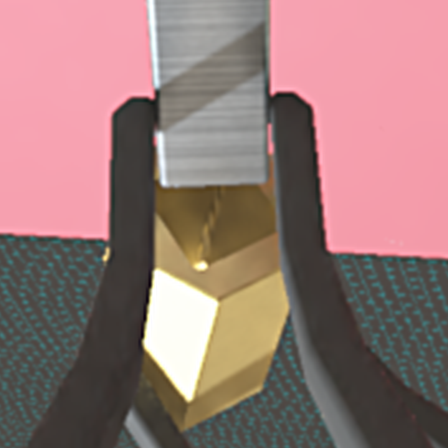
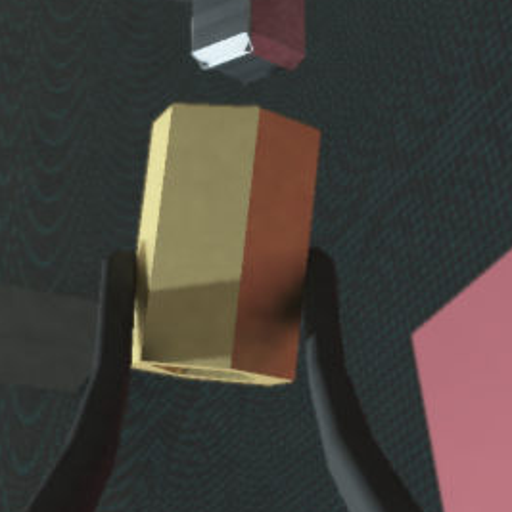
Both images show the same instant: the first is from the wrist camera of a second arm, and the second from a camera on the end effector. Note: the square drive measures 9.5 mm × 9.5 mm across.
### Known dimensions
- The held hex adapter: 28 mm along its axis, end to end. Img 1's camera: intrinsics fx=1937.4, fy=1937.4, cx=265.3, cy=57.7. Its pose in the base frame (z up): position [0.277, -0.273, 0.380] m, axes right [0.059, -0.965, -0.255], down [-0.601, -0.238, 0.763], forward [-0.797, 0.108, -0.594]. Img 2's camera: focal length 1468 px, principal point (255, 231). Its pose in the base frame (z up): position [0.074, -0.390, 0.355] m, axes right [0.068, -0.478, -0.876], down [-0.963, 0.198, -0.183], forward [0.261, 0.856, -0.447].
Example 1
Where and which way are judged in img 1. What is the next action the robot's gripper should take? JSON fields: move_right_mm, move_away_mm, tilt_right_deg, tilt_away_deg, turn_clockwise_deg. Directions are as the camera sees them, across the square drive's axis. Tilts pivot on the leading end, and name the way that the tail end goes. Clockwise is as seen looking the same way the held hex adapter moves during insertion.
{"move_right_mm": 0.1, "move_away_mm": 1.7, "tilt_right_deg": 8, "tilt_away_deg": 0, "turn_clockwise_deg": -30}
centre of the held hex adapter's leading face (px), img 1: (213, 207)
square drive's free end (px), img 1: (213, 148)
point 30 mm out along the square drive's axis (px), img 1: (218, 309)
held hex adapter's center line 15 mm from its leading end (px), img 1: (193, 285)
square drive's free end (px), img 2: (248, 68)
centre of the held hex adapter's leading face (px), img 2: (236, 125)
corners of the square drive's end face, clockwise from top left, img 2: (199, 67), (248, 48), (297, 69), (247, 86)
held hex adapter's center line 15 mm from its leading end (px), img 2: (220, 257)
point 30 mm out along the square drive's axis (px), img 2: (245, 327)
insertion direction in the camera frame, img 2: [0.01, -0.96, 0.28]
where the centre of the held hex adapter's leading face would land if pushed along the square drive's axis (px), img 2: (236, 64)
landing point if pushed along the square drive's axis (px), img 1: (212, 164)
